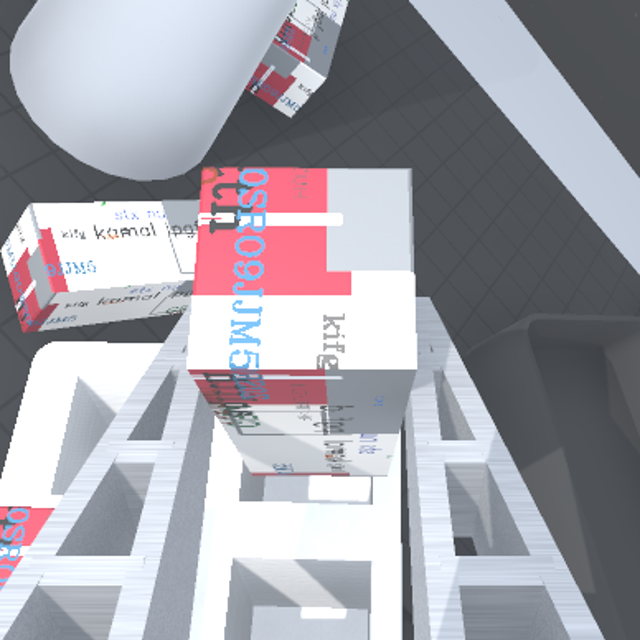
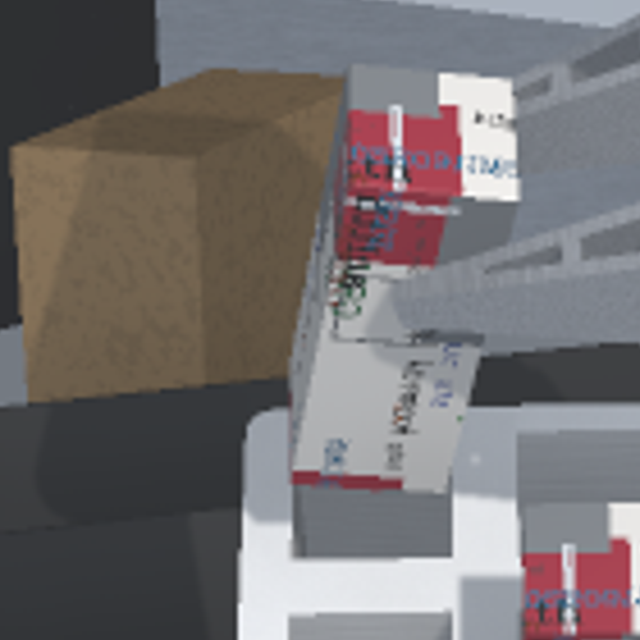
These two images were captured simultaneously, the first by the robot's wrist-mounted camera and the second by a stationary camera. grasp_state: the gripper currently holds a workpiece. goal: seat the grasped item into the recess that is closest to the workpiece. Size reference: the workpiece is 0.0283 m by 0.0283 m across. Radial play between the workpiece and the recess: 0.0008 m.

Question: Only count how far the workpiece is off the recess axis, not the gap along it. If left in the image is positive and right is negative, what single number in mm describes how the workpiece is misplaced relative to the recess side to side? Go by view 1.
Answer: -3.3 mm
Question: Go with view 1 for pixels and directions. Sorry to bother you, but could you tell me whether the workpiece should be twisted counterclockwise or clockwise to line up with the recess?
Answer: Clockwise
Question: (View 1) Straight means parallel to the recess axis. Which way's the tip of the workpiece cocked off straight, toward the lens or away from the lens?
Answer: Away
